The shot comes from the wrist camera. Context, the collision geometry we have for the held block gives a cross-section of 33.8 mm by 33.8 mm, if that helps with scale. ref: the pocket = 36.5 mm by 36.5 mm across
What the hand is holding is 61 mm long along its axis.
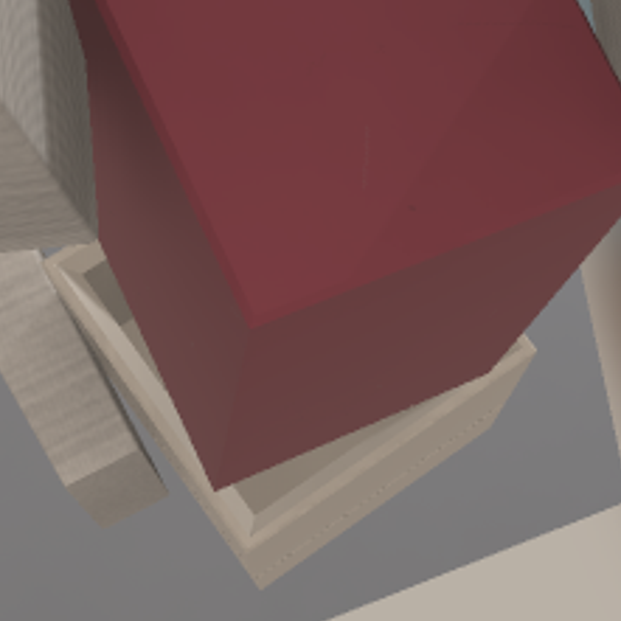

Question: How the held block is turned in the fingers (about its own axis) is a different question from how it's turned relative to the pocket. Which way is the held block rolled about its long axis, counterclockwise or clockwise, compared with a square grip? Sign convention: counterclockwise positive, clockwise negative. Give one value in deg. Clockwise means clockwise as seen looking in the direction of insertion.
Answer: 19
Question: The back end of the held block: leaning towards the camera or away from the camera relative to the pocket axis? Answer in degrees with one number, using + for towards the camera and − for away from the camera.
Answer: -1
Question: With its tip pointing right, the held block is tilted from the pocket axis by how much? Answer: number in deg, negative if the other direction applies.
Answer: -6
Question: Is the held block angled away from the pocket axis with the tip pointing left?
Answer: Yes
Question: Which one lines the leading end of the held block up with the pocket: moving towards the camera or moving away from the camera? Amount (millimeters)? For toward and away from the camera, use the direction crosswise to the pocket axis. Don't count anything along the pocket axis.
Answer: Away, 2.8 mm
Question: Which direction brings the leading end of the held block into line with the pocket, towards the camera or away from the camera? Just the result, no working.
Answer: Away
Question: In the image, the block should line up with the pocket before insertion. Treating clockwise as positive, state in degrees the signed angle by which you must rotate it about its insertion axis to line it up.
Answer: -10°
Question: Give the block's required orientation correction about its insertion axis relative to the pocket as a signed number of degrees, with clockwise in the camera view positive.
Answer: -10°
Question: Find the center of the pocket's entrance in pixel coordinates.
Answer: [293, 306]
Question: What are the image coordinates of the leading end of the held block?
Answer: [292, 298]
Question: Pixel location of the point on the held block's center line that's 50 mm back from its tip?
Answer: [349, 104]
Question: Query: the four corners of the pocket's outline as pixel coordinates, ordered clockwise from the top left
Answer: [79, 268], [330, 115], [500, 343], [254, 513]
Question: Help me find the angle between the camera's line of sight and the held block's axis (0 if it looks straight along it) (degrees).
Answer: 19 degrees
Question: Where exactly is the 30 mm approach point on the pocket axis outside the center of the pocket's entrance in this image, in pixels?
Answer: [290, 223]
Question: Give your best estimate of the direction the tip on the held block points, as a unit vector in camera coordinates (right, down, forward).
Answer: [-0.26, 0.26, 0.93]
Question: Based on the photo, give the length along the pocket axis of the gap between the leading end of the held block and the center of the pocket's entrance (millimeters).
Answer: 12.7 mm
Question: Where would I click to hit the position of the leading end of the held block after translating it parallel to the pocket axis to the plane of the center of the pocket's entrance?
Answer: [293, 328]
